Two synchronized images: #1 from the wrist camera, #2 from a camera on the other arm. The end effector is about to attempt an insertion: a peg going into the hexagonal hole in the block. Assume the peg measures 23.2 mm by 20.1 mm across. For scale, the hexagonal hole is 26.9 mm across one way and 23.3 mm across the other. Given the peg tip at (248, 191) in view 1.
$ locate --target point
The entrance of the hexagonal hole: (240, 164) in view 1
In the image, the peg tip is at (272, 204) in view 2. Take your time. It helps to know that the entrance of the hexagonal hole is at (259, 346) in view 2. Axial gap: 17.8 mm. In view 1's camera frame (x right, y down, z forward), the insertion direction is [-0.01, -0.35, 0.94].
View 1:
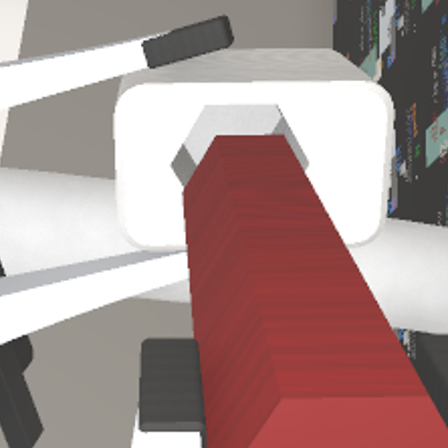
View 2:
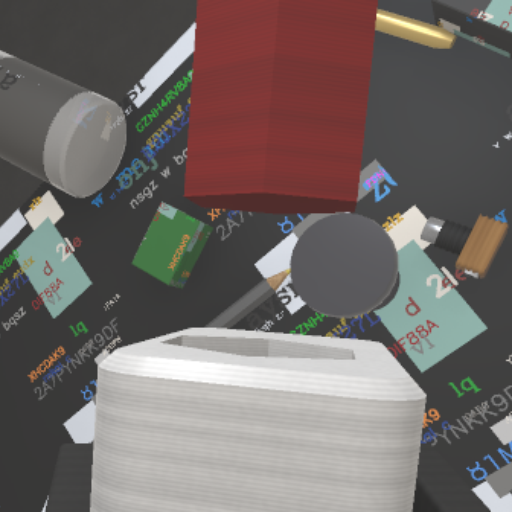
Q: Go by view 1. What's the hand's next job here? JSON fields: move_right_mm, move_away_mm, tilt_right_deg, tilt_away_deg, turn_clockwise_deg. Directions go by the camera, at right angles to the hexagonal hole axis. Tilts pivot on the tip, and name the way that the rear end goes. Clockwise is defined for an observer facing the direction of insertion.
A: {"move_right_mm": 0.0, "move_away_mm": 0.0, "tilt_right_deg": 0, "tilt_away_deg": 0, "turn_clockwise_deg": 0}
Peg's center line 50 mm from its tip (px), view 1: (286, 311)
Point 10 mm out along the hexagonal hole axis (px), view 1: (244, 179)
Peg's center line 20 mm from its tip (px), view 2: (286, 35)
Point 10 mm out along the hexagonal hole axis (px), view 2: (266, 267)
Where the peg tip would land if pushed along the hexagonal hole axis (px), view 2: (259, 346)
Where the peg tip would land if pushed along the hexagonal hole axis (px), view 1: (240, 164)
